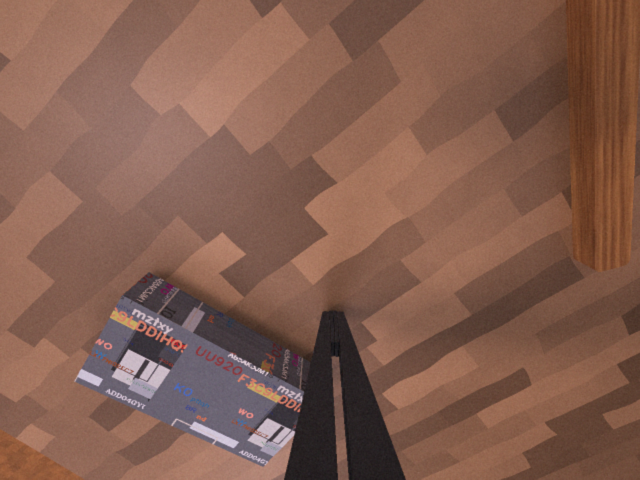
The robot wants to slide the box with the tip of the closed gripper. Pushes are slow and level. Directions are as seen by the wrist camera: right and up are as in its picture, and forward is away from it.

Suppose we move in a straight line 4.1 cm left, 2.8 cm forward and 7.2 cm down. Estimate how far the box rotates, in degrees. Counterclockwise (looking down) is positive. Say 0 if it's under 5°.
-35

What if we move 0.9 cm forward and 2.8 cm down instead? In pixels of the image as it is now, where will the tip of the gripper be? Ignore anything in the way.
[332, 356]
